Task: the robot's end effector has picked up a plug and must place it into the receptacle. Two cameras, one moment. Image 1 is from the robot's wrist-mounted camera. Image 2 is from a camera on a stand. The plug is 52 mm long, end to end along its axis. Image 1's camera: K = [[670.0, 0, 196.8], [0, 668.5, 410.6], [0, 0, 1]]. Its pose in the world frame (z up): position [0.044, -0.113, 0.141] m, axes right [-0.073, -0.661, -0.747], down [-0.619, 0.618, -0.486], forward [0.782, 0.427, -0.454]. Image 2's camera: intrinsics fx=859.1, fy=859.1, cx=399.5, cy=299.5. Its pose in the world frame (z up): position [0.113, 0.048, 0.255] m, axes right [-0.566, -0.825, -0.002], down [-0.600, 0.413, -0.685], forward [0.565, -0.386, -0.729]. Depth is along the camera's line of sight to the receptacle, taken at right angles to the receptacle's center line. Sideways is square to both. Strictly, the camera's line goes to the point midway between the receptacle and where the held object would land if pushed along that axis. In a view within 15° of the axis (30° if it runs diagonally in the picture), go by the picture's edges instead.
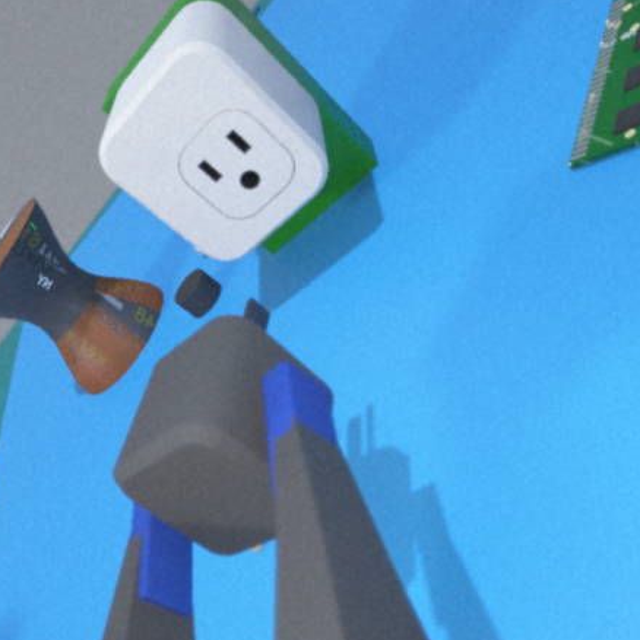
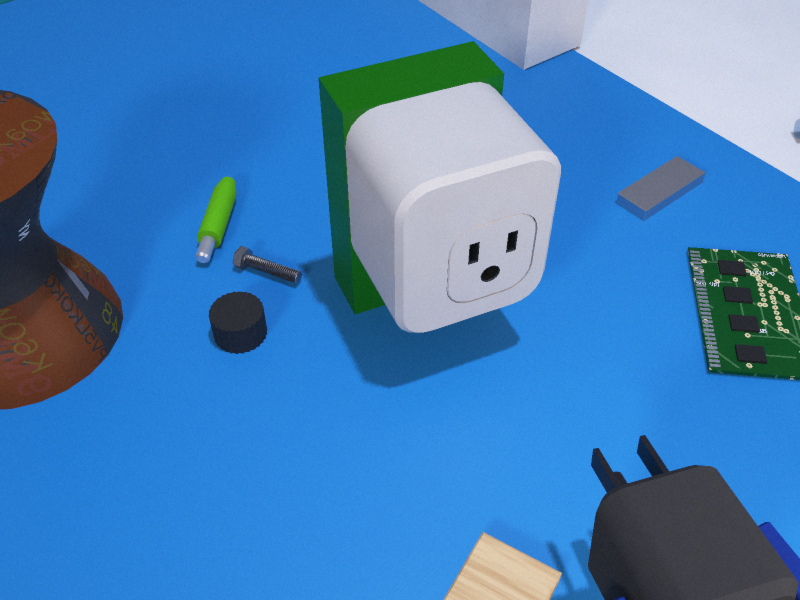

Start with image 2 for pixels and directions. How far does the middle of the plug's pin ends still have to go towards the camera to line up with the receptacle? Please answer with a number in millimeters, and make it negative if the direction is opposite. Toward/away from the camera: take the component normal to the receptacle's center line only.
+7.4
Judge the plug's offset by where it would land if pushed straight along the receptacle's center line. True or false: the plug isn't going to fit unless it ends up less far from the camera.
True
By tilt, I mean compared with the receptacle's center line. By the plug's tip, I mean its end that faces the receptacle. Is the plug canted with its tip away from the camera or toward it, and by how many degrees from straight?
Tip away from the camera, 9°
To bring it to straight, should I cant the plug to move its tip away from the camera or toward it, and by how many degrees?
Tip toward the camera, 9°
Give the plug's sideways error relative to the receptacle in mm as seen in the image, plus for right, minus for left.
-4.7 mm
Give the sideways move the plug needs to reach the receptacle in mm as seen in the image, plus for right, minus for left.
+4.7 mm
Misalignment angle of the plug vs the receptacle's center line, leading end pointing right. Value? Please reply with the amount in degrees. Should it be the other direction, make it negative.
+3
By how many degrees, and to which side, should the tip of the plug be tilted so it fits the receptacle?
3° to the left
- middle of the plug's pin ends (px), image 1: x=256, y=332
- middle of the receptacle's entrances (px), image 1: x=236, y=167
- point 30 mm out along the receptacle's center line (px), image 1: x=234, y=219
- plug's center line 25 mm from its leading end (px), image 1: x=236, y=405
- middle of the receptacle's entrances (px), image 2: x=491, y=259
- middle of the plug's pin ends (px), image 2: x=615, y=462
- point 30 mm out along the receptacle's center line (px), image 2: x=541, y=328
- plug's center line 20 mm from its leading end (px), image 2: x=653, y=525
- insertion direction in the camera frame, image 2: [-0.40, -0.67, 0.63]
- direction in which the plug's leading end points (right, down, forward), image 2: [-0.28, -0.61, 0.74]
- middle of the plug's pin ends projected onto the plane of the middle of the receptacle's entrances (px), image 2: x=487, y=280
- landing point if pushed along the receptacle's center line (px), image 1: x=254, y=187
